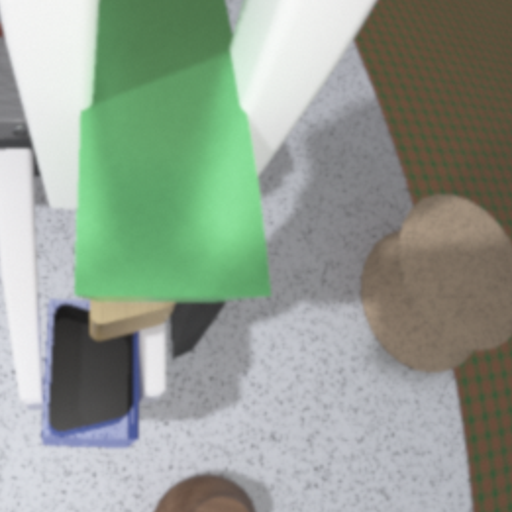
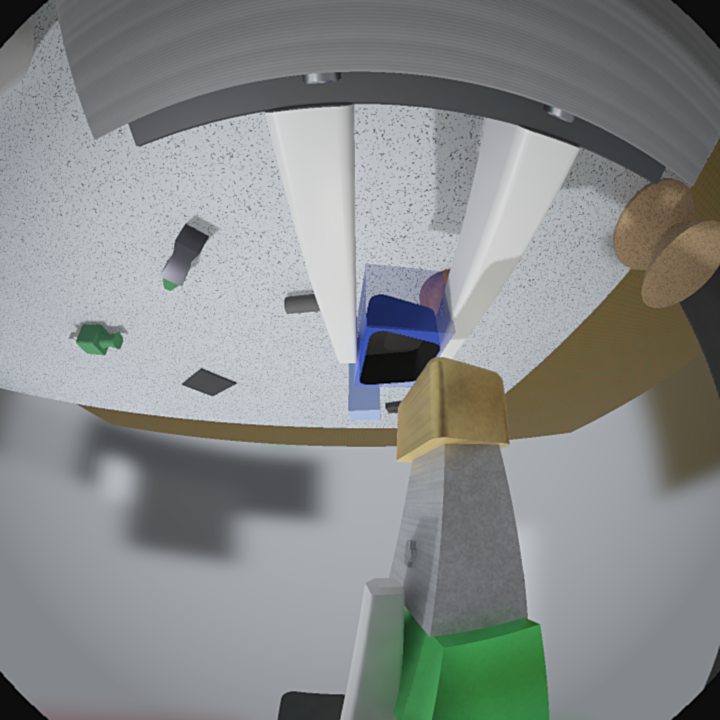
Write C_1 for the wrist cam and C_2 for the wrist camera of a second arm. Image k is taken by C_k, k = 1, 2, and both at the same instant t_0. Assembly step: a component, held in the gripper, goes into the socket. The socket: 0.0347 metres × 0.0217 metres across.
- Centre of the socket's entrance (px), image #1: (92, 366)
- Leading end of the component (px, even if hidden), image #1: (129, 279)
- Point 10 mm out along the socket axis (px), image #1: (95, 357)
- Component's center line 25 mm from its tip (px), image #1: (137, 237)
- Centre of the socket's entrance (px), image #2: (398, 363)
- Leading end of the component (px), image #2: (448, 388)
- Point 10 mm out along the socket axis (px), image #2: (399, 393)
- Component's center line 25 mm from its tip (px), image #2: (450, 494)
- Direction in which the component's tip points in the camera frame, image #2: [0.07, -0.89, 0.45]
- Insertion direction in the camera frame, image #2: [0.00, -0.88, 0.48]
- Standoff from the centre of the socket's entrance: 16.3 mm
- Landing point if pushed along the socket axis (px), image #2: (440, 332)
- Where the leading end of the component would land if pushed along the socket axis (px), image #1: (122, 301)

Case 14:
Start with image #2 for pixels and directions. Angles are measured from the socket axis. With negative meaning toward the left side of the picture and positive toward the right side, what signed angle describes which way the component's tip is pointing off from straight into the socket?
+4°

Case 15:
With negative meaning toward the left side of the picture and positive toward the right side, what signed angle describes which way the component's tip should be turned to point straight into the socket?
-4°

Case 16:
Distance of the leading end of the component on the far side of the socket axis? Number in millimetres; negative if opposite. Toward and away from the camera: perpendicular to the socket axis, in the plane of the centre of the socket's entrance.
-15.0

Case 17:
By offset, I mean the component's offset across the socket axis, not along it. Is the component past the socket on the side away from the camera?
No
